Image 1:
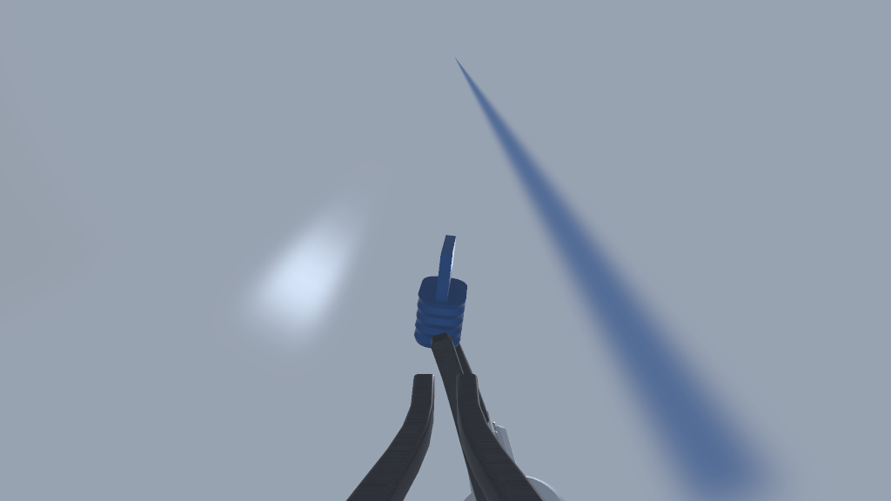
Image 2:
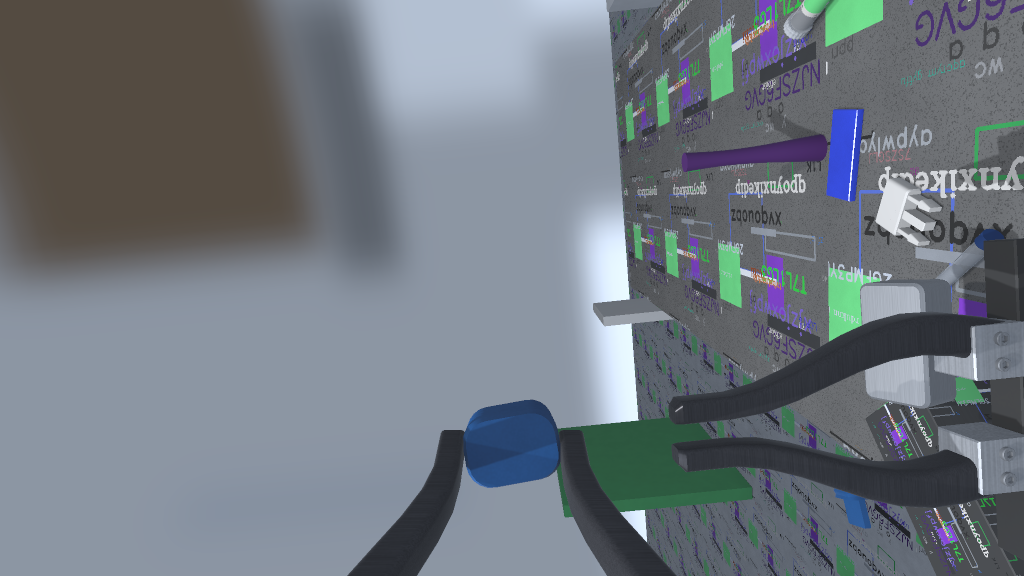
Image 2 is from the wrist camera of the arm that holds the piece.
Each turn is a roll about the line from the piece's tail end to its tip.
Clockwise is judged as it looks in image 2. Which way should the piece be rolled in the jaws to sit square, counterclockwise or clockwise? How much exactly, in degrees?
10° clockwise
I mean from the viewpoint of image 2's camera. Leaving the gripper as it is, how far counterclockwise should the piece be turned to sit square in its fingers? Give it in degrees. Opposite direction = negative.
-10
